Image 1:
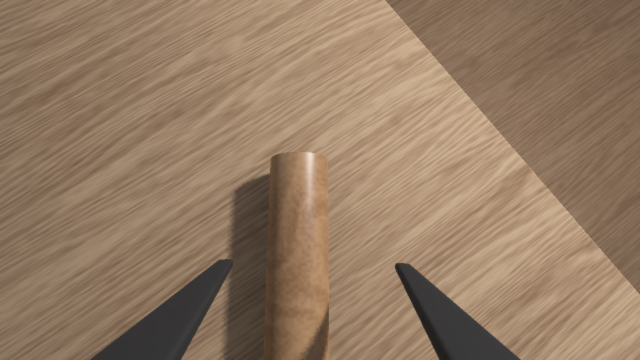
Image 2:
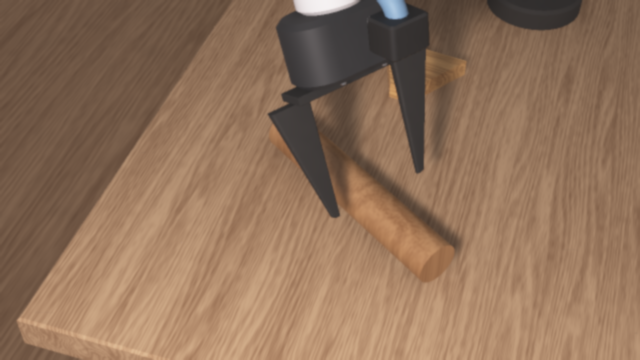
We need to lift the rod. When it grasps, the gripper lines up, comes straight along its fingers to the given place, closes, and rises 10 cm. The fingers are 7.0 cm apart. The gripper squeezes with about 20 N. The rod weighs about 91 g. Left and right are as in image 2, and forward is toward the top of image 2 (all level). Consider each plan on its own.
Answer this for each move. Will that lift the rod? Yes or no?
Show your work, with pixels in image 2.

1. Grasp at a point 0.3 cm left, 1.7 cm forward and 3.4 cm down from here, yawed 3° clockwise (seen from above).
Open fingertips: (332, 228) and (408, 190)
Their height above the table: 1.3 cm
Way in: clear.
The fingers overlap it by 2.3 cm from their tips.
Width at the pads: 3.2 cm
Once gripped, the pads press on it about 5° from head-on.
Weight: about 91 g
Center of mass: (356, 191)
The pads can hold that.
Answer: Yes

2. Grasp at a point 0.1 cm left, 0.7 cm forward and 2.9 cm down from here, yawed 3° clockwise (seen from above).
Open fingertips: (336, 234) and (413, 195)
Their height above the table: 1.9 cm
Way in: clear.
The fingers overlap it by 1.6 cm from their tips.
Width at the pads: 3.2 cm
Once gripped, the pads press on it about 10° from head-on.
Weight: about 91 g
Center of mass: (356, 191)
The pads can hold that.
Answer: Yes

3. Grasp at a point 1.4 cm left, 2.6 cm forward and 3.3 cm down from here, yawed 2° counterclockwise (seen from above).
Open fingertips: (320, 220) and (391, 179)
Their height above the table: 1.4 cm
Way in: clear.
The fingers overlap it by 2.1 cm from their tips.
Width at the pads: 3.2 cm
Once gripped, the pads press on it head-on.
Weight: about 91 g
Center of mass: (356, 191)
The pads can hold that.
Answer: Yes

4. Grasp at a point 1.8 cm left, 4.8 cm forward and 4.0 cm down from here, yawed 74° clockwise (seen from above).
Open fingertips: (314, 166) and (386, 206)
Their height above the table: 0.7 cm
Way in: a finger hits the rod at (319, 134).
Answer: No

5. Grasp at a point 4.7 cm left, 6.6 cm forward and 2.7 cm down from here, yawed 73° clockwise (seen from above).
Open fingertips: (277, 138) and (349, 175)
Their height above the table: 2.0 cm
Way in: a finger hits the rod at (353, 163).
Answer: No

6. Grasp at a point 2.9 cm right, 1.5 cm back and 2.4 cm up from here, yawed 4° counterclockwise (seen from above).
Open fingertips: (387, 209) and (460, 162)
Their height above the table: 7.1 cm
Way in: clear.
Between the pads: nothing. They close 4.2 cm short of it.
Answer: No
